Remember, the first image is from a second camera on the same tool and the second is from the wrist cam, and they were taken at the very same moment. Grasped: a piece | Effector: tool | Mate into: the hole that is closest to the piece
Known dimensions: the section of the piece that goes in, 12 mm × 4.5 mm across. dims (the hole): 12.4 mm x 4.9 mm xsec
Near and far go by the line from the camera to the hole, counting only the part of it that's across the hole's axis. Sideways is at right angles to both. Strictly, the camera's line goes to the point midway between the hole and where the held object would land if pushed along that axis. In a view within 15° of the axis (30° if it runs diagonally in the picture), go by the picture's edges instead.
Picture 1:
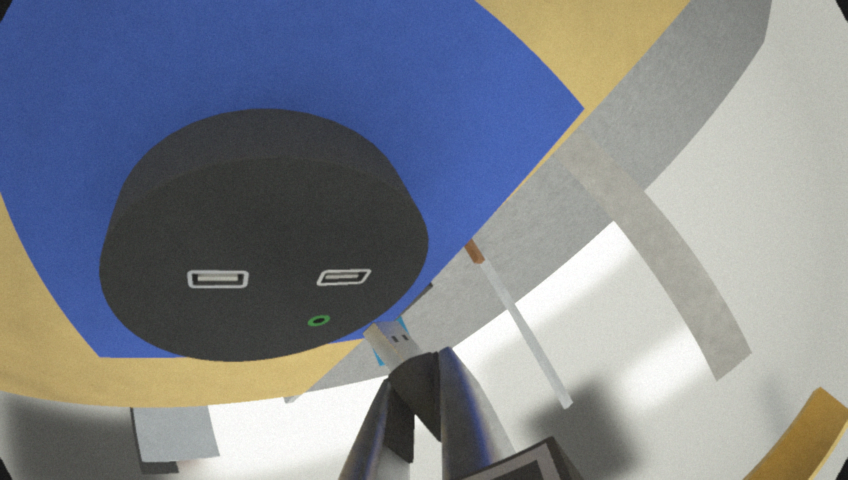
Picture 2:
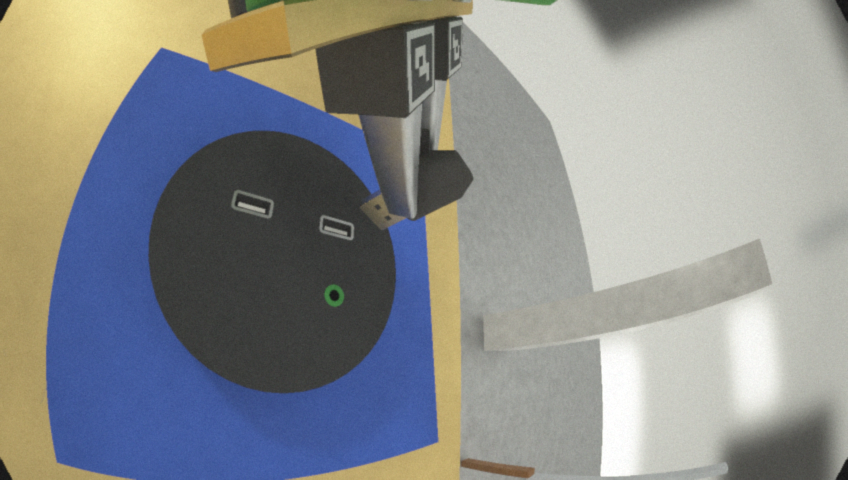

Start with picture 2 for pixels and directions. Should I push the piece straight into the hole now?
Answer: Not yet. Tilt the piece's rear end 14° towards the camera, pivoting on its tip. Twist it 25° counterclockwise, as seen from its rear end. Move the piece 3 mm up in the image and 4 mm towards the camera. Then guide it straight in.

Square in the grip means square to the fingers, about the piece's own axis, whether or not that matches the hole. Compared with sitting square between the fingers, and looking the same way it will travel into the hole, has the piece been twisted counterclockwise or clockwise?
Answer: counterclockwise

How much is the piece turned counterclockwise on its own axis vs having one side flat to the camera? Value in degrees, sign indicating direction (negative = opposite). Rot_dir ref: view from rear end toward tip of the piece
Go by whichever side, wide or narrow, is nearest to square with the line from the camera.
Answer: 25
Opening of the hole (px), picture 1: x=344, y=277
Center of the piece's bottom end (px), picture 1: x=380, y=326
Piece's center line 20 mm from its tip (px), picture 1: x=431, y=389
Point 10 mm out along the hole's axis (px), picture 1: x=355, y=310
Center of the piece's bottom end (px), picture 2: x=371, y=215
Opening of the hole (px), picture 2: x=337, y=227
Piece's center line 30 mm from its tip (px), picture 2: x=446, y=174
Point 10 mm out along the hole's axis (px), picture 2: x=351, y=218
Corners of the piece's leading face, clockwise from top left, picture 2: x=362, y=199, x=384, y=223, x=381, y=231, x=358, y=207
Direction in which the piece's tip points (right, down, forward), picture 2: [-0.82, 0.37, 0.45]
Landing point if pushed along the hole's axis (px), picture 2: x=348, y=229
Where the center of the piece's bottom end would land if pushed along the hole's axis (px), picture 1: x=360, y=275

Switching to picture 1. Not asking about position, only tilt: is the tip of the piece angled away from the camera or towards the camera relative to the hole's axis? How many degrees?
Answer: Away, 1°

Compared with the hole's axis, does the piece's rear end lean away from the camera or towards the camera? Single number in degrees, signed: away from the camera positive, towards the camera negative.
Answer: -1

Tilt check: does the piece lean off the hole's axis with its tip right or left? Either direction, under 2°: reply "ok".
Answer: Left

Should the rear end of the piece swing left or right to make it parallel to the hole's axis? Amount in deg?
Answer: Left, 14°
